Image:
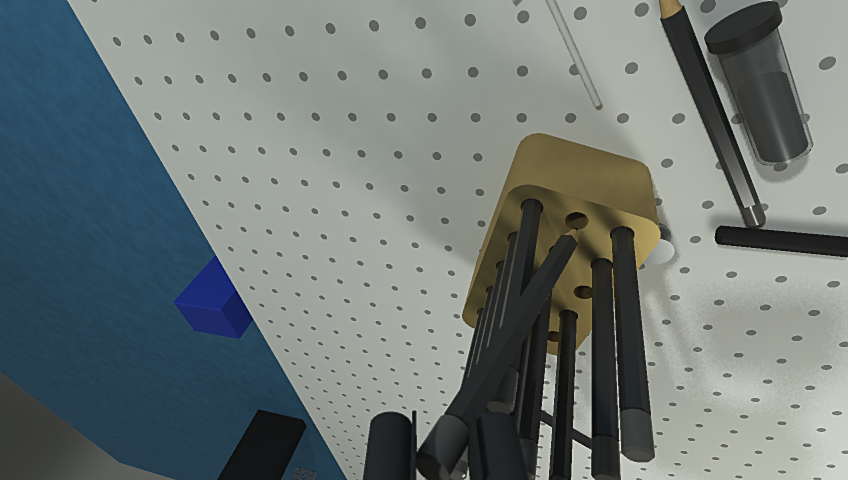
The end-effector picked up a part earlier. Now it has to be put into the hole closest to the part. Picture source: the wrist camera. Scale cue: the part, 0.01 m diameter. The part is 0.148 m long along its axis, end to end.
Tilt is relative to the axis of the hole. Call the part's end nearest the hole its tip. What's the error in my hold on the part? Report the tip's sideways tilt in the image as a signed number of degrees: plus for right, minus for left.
12°

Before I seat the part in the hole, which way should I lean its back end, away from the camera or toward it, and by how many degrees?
Away from the camera, by 14 degrees.
